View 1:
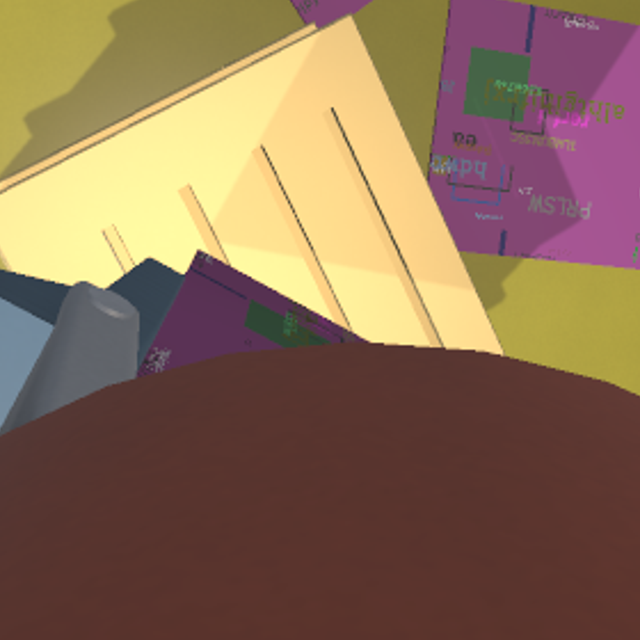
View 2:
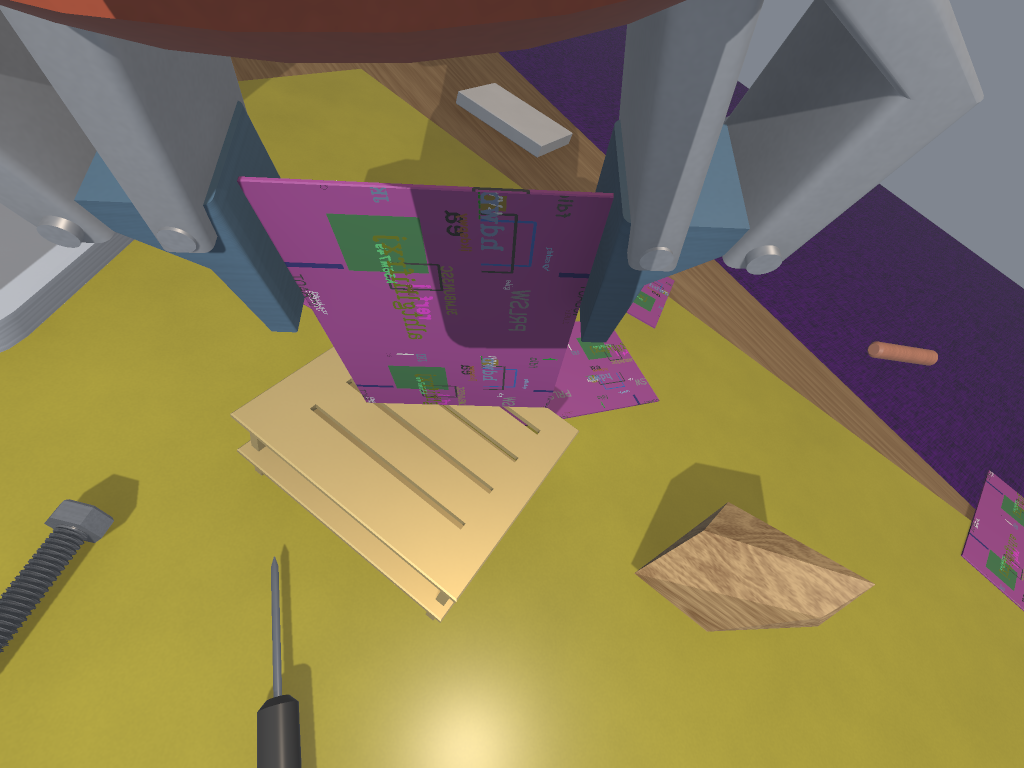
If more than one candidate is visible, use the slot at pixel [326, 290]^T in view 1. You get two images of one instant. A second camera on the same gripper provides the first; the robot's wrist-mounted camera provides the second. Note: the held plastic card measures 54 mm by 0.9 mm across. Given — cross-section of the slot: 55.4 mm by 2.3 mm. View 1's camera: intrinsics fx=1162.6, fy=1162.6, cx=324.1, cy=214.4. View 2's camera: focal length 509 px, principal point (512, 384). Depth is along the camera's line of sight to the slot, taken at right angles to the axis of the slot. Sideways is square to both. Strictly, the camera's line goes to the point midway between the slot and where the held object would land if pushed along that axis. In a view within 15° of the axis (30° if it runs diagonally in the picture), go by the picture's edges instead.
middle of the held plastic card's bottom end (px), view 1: (340, 328)
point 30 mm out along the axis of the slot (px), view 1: (395, 318)
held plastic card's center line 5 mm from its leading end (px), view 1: (340, 337)
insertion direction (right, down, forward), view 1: [-0.34, -0.08, 0.94]
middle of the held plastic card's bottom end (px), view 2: (458, 404)
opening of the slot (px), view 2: (446, 407)
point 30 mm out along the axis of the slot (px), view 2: (469, 344)
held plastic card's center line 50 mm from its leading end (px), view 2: (445, 316)
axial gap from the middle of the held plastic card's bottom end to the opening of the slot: 8.9 mm
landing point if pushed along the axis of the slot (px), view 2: (451, 420)
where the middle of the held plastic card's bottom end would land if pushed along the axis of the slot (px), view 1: (322, 319)
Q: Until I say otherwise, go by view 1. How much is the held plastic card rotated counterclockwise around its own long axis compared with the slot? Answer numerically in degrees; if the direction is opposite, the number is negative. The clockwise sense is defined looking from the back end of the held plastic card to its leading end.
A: 35
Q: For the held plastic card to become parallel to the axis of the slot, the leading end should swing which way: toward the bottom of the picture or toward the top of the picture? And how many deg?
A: down, 15°
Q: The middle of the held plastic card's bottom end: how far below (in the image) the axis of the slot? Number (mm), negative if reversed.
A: 4.9
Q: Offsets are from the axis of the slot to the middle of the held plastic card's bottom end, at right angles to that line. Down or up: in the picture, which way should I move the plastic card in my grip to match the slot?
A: up
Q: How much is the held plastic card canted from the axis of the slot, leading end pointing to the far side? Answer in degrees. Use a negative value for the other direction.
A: 16
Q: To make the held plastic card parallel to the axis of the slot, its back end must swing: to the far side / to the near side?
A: far side
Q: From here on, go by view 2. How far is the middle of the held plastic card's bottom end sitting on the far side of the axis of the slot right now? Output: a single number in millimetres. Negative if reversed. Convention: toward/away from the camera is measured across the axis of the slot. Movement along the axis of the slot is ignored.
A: -4.3
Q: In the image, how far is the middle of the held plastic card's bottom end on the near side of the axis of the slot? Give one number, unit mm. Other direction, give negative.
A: 4.3
